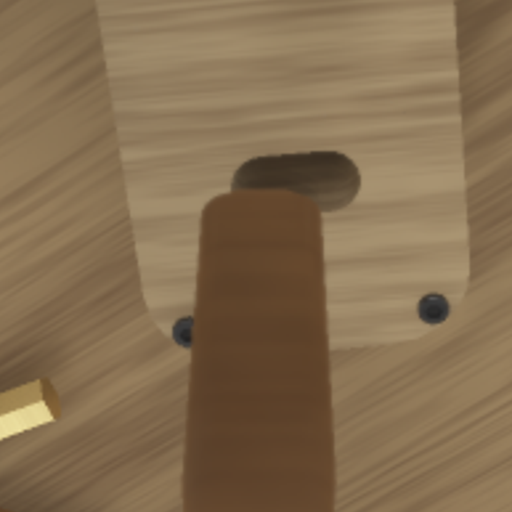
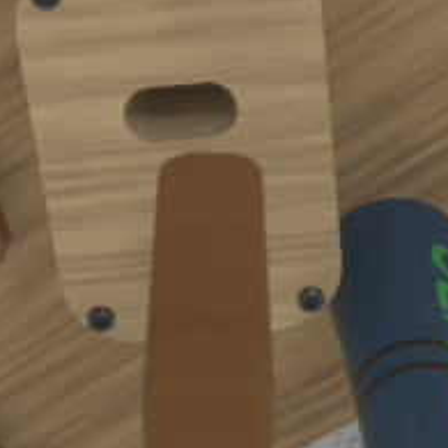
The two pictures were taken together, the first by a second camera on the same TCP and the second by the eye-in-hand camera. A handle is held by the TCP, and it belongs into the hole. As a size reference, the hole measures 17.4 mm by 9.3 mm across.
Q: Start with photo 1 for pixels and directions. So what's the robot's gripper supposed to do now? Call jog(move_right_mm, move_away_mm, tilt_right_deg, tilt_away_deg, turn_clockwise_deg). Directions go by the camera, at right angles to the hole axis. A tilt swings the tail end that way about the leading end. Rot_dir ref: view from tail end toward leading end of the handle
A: jog(4.5, 3.1, 0, 0, -6)

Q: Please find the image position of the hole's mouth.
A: (296, 184)

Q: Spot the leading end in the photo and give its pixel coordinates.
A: (261, 203)

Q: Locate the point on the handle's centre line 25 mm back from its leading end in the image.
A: (260, 305)

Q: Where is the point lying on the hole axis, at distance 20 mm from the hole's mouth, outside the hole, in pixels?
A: (298, 257)

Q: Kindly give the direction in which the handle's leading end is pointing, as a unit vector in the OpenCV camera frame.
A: [-0.06, -0.47, 0.88]

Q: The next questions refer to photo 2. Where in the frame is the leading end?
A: (210, 164)

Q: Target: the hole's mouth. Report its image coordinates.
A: (180, 112)

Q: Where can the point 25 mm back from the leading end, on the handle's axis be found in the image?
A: (209, 251)

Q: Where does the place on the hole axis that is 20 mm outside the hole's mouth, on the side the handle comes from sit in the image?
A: (178, 173)

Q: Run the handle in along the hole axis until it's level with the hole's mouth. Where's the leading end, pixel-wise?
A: (210, 130)

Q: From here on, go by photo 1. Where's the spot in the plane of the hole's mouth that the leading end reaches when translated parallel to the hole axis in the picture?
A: (262, 163)

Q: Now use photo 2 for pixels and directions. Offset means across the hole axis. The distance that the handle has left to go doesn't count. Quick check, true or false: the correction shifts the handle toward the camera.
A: True
